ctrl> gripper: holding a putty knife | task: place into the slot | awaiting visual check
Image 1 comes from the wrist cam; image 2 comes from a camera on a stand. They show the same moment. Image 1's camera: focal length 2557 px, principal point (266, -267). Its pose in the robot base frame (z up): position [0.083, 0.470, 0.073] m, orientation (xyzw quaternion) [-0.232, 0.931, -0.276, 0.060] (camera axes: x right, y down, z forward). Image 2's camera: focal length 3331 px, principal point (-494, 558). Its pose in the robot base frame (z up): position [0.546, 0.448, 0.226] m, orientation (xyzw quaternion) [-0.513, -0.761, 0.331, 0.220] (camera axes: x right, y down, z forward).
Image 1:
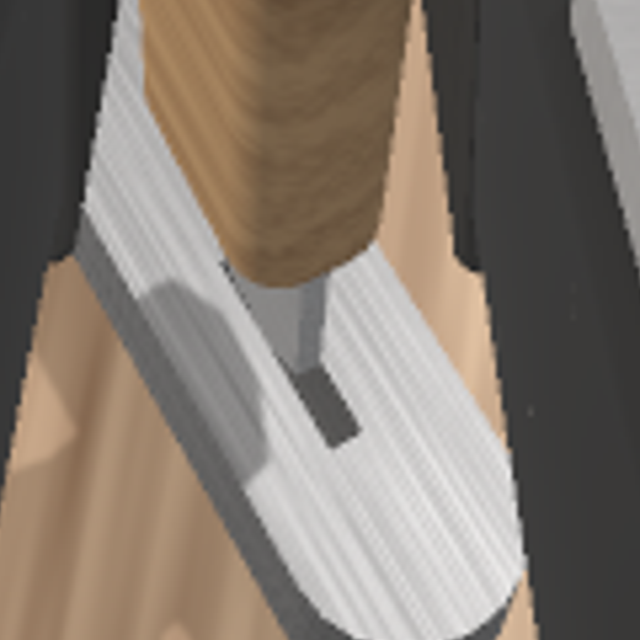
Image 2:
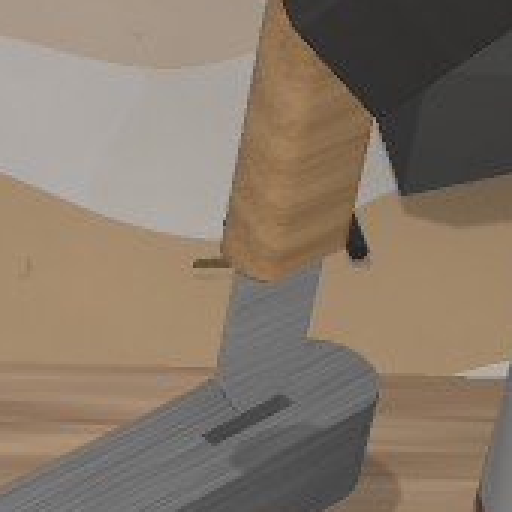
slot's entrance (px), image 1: (290, 345)
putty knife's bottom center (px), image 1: (255, 307)
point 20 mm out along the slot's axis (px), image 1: (296, 258)
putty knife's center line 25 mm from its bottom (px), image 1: (259, 191)
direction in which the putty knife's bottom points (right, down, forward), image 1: [-0.02, 0.54, 0.84]
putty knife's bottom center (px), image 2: (251, 403)
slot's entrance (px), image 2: (247, 418)
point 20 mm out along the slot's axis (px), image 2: (266, 325)
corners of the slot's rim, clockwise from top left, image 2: (200, 435), (281, 392), (295, 402), (213, 445)
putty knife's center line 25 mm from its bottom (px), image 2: (275, 283)
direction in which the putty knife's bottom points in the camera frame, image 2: [0.00, 0.73, 0.68]
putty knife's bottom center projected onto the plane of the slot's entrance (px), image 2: (245, 431)
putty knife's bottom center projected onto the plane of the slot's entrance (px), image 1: (254, 332)
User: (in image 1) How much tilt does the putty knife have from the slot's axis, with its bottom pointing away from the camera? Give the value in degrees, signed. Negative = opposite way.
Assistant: 0
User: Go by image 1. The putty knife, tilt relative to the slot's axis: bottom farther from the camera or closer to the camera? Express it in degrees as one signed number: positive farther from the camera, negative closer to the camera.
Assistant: 0
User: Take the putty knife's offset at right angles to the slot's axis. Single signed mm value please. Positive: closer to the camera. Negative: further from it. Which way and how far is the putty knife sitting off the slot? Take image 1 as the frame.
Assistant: -1.0
